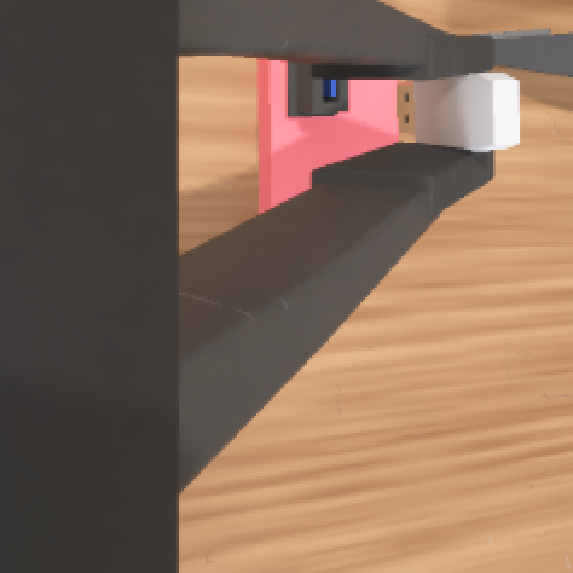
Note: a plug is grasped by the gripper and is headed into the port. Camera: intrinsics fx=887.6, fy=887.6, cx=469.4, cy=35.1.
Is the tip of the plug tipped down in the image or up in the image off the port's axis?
Down
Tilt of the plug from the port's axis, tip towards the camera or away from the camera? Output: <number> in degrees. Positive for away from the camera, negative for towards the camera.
1
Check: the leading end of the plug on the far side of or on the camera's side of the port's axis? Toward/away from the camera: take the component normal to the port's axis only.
Far side
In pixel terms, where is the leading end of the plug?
(404, 107)
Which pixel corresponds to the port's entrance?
(331, 79)
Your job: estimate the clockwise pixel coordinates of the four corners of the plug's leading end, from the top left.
(395, 82), (412, 82), (413, 131), (396, 132)
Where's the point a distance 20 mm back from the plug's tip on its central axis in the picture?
(443, 109)
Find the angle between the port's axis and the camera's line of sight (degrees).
21 degrees
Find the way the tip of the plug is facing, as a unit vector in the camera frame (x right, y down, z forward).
[-0.50, 0.05, 0.87]
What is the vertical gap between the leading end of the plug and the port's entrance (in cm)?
3.13 cm
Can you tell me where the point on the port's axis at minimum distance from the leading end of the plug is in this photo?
(379, 85)
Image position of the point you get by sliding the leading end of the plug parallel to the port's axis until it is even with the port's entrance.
(354, 99)
